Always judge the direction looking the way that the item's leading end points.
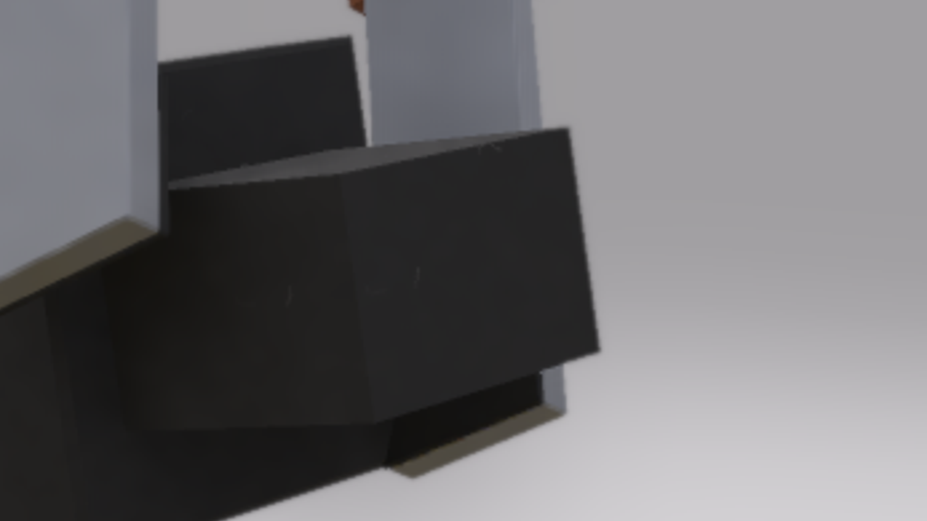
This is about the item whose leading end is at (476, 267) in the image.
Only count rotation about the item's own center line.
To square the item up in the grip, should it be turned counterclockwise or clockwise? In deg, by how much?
28° counterclockwise
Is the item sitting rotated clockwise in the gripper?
yes
